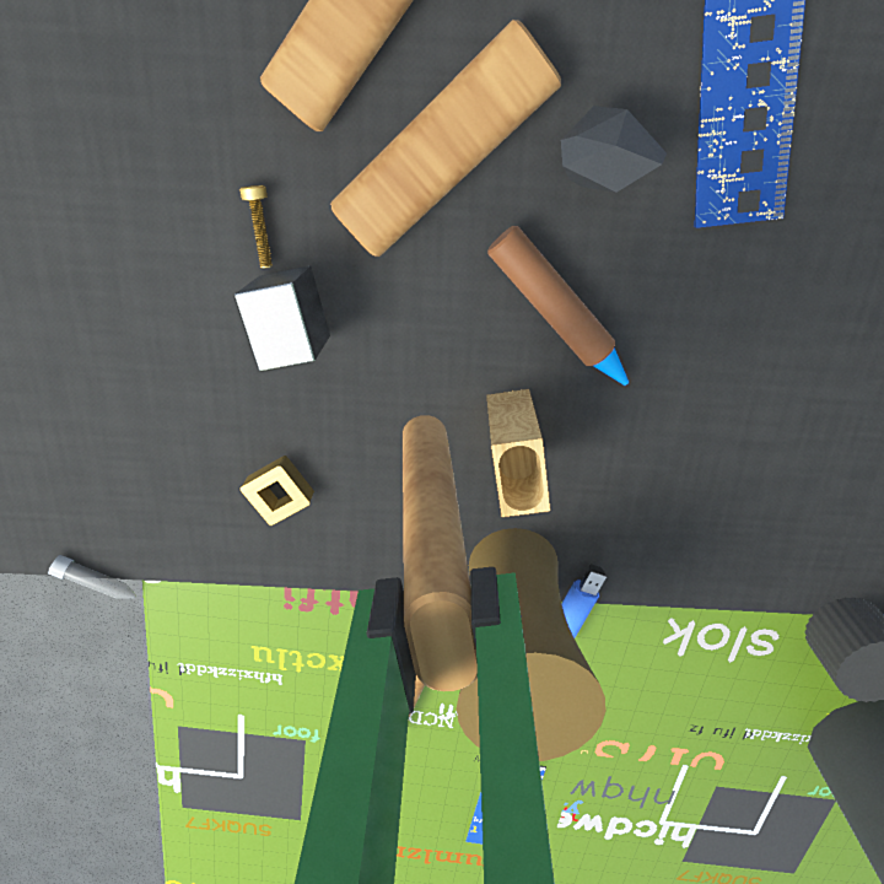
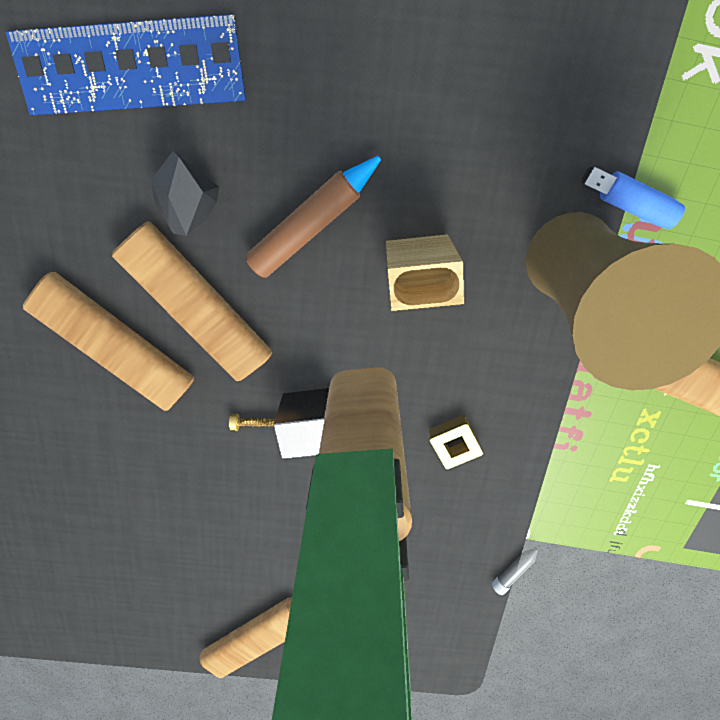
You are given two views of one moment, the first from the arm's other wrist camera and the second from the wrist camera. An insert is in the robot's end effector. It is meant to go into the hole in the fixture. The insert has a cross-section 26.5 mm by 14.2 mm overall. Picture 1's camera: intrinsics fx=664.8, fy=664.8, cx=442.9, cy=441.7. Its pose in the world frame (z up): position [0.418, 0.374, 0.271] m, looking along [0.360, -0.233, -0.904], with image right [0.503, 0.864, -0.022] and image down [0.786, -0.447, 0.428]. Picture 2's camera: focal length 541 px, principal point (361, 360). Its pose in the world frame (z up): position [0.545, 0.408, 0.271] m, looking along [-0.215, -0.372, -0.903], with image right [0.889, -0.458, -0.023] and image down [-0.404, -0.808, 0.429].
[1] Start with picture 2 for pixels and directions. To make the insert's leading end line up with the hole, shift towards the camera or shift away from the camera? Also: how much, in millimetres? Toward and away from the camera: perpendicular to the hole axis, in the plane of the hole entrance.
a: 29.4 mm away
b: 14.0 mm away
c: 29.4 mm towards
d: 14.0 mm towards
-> c
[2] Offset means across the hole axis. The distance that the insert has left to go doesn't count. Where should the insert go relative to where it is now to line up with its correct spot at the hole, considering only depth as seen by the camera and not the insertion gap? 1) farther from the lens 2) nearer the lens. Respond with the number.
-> 2
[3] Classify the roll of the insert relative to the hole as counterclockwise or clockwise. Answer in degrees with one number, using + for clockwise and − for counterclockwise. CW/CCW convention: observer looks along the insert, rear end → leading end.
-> 0
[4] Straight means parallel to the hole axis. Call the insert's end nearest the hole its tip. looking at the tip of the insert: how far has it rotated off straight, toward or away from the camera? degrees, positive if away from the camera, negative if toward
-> +5°
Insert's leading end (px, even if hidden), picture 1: (427, 451)
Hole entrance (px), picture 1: (521, 478)
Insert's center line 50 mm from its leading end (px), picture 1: (435, 537)
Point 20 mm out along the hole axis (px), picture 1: (526, 506)
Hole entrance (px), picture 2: (426, 286)
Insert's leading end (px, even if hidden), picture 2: (363, 383)
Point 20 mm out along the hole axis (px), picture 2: (430, 302)
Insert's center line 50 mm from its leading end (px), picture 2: (361, 446)
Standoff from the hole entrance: 26.8 mm
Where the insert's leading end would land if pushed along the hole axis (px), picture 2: (364, 355)
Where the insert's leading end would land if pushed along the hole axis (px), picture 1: (430, 418)
